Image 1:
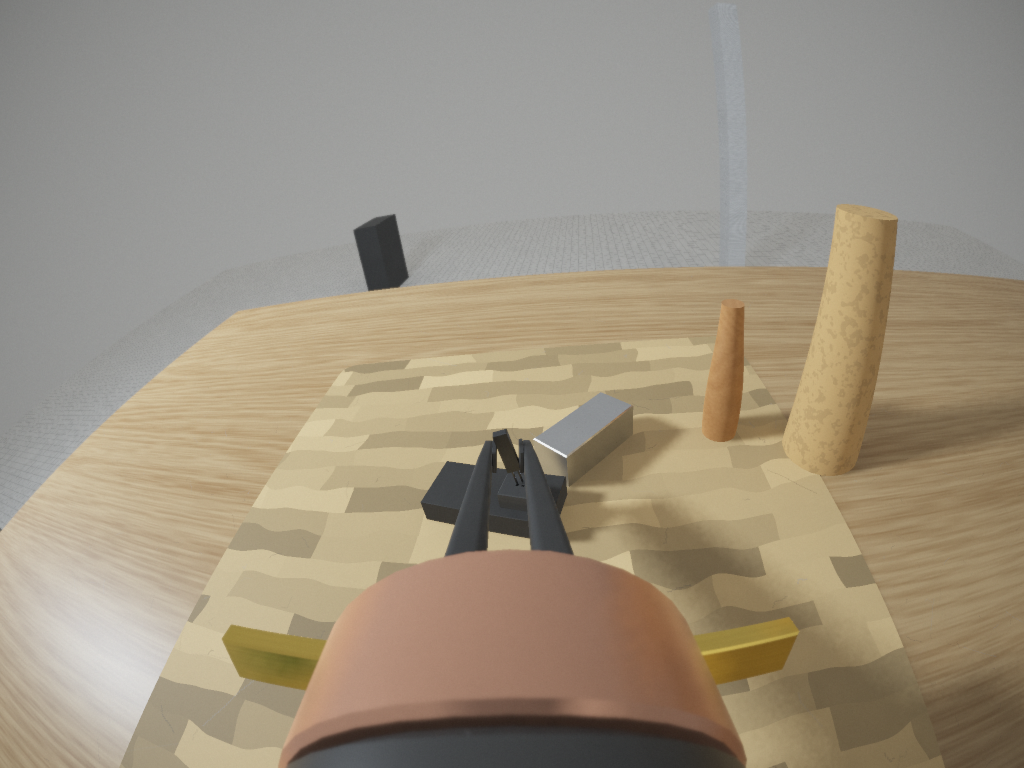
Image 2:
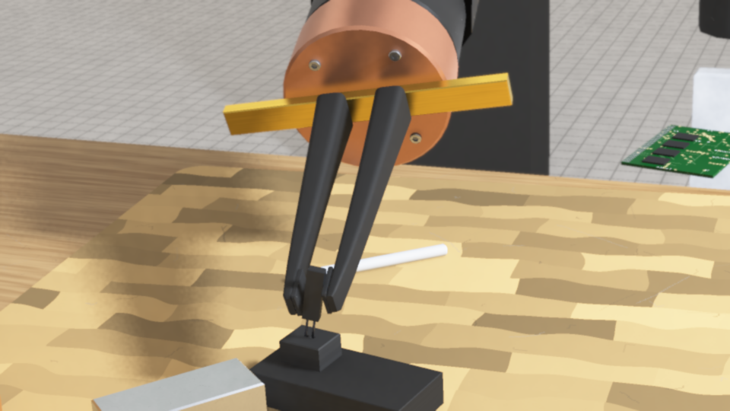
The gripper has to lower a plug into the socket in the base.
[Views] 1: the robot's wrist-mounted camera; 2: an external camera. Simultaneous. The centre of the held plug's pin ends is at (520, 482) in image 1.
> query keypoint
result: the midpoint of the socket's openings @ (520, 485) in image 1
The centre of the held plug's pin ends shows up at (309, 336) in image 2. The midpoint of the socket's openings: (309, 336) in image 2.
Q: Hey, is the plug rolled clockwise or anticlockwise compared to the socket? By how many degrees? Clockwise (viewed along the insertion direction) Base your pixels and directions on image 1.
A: Unclear from this view: somewhere between 0° and 45° anticlockwise. I'd look again from closer, or from another side.
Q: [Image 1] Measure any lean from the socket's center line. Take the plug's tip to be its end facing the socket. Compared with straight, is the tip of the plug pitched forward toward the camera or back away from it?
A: The tip is pitched forward toward the camera.
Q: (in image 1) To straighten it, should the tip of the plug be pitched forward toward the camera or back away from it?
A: The tip should be pitched back away from the camera.
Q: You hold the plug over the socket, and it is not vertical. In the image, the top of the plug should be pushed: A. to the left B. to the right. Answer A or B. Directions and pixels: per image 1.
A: B
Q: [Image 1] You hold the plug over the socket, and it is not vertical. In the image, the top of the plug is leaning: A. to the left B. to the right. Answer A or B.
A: A
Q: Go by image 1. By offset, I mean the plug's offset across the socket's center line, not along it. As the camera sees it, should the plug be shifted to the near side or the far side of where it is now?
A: the near side
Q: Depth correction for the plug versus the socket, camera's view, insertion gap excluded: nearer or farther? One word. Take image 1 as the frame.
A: nearer
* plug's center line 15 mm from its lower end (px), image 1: (509, 456)
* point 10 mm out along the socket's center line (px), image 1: (517, 468)
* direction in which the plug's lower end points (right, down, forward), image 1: [0.31, 0.84, 0.44]
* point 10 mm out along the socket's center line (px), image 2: (308, 310)
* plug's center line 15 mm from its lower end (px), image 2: (313, 300)
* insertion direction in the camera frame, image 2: [0.05, 0.93, 0.36]
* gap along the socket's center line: 0.5 mm
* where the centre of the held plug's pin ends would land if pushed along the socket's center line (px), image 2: (309, 338)
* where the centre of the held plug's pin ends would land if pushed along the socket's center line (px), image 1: (520, 483)
